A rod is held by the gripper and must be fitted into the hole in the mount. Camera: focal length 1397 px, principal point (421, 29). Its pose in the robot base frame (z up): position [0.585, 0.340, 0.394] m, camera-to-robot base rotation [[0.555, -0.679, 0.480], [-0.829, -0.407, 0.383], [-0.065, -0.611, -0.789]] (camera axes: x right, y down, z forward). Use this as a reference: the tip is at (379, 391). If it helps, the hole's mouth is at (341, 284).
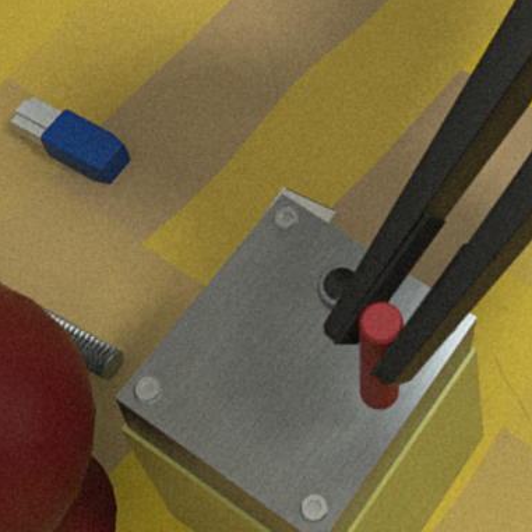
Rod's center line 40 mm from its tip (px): (381, 322)
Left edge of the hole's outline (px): (323, 284)
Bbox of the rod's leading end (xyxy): [362, 375, 396, 408]
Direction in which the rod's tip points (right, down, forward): [-0.04, 0.56, 0.83]
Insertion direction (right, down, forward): [-0.04, 0.56, 0.83]
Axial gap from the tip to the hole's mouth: 15.3 mm
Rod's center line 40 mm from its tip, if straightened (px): (381, 322)
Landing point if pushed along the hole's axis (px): (378, 414)
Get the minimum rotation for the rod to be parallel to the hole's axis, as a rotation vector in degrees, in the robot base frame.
[0, 0, 0]
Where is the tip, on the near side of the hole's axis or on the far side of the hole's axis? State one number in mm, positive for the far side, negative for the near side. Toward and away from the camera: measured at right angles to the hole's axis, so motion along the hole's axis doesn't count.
-32.4
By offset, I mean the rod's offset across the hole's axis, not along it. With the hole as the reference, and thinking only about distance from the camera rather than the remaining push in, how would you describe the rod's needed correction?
Further from the camera
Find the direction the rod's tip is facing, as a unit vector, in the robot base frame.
[0.00, 0.12, -0.99]
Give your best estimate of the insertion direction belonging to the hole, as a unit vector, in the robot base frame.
[0.00, 0.12, -0.99]
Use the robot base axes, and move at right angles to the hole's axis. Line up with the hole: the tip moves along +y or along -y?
+y
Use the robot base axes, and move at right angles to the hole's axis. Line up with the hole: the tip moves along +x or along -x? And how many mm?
+x, 21.4 mm
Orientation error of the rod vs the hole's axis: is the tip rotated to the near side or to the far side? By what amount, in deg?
0°
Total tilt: 0°
